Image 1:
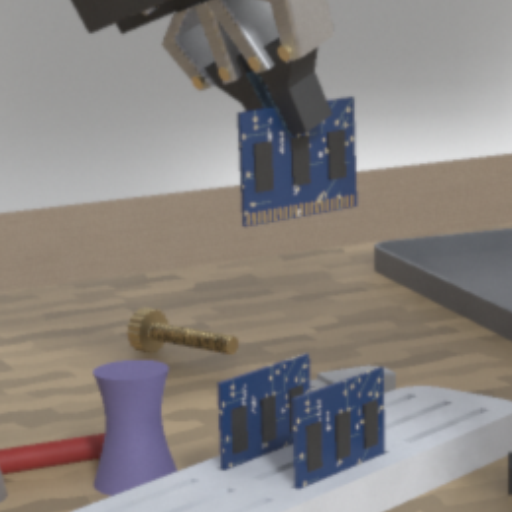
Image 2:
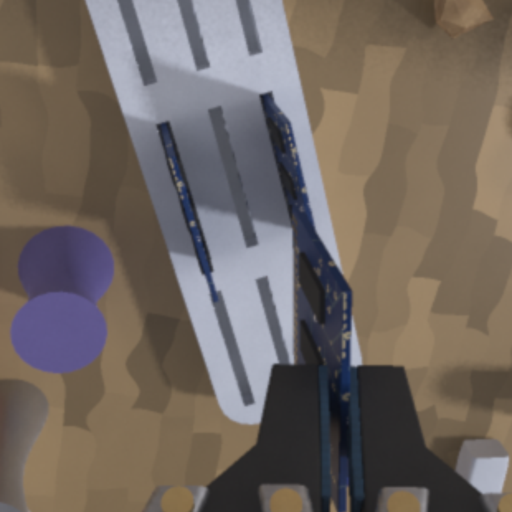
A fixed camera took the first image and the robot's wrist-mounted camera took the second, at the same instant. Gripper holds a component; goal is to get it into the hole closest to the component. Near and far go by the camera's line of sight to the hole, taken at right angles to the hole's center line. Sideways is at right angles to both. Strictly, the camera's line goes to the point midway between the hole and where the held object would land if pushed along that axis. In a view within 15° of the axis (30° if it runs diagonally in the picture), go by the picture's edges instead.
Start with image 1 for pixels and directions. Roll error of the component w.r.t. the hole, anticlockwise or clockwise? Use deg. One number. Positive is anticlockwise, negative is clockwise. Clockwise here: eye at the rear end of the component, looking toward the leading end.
-12.3
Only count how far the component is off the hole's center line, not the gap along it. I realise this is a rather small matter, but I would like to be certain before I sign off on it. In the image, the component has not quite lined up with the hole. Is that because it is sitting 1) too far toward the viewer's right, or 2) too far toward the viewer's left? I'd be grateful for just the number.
1
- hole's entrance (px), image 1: (303, 460)
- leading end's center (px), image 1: (301, 216)
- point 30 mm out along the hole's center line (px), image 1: (300, 369)
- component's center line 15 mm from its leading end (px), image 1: (299, 167)
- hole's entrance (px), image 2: (234, 180)
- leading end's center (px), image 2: (296, 305)
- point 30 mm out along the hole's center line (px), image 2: (251, 218)
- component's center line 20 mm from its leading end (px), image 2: (322, 361)
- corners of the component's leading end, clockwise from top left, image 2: (292, 207), (300, 206), (301, 392), (293, 393)
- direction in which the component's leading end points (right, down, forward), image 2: [-0.19, -0.39, 0.90]
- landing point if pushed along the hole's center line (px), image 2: (236, 176)
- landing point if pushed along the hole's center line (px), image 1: (307, 459)
